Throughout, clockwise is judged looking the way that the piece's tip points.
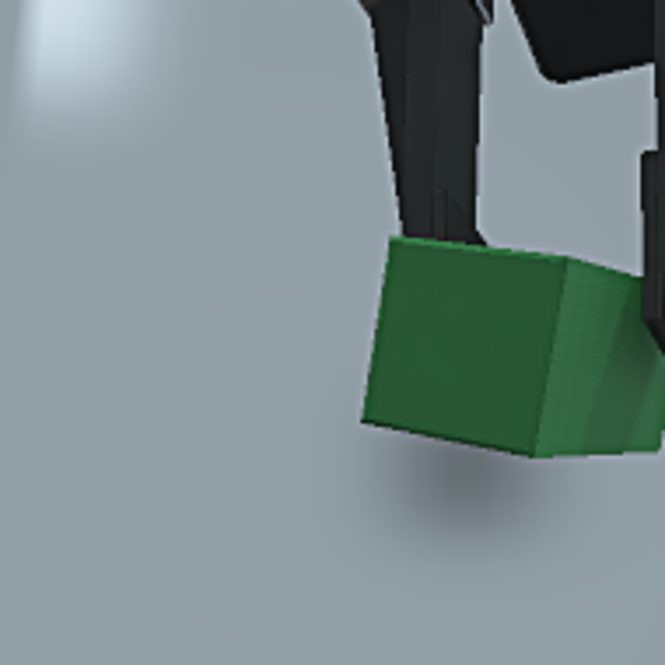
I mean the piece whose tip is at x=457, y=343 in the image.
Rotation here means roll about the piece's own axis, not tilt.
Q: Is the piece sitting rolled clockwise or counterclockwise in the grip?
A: counterclockwise
